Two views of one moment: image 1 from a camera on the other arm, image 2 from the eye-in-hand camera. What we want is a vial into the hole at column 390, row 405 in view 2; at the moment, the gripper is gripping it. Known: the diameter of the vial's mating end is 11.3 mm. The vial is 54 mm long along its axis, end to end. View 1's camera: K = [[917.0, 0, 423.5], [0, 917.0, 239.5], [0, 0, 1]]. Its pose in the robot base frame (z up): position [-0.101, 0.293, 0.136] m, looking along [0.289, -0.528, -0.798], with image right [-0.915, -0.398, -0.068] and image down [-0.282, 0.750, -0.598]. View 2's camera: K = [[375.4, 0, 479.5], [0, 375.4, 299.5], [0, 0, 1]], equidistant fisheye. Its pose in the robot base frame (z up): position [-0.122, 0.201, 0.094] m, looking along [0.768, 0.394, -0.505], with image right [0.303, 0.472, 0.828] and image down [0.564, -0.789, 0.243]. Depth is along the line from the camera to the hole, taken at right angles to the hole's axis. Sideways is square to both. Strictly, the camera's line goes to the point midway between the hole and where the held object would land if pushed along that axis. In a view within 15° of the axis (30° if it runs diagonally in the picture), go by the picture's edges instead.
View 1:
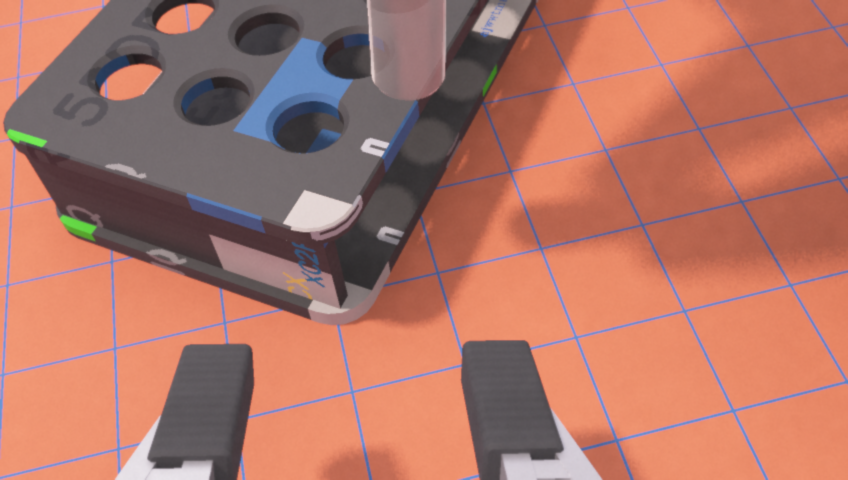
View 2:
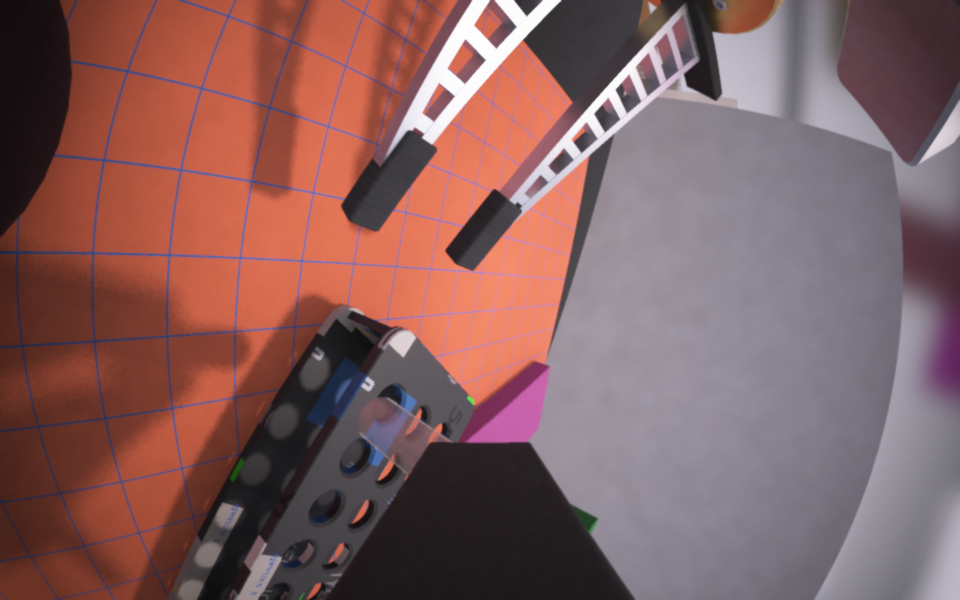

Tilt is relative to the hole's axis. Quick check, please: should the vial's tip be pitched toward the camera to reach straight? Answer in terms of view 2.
Yes
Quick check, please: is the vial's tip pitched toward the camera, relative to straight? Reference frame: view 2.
No
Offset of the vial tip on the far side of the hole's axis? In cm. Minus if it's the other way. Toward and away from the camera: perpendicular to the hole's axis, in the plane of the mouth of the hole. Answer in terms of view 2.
-1.73
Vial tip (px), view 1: (408, 78)
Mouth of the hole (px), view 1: (307, 122)
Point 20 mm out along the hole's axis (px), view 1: (284, 28)
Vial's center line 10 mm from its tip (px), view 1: (407, 25)
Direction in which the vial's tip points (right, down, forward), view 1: [0.00, 0.66, 0.75]
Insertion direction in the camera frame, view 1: [0.07, 0.60, 0.80]
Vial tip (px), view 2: (374, 416)
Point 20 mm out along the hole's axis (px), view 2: (444, 435)
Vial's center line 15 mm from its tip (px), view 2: (418, 450)
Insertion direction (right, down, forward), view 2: [-0.83, -0.24, 0.50]
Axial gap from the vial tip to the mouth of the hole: 1.07 cm
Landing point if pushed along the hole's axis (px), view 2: (346, 398)
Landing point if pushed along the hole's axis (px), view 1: (413, 127)
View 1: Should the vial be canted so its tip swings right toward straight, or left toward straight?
Right
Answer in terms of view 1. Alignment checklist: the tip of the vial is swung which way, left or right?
left
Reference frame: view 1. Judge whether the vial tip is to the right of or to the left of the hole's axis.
Right
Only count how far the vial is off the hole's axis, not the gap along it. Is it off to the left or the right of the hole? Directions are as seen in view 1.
right
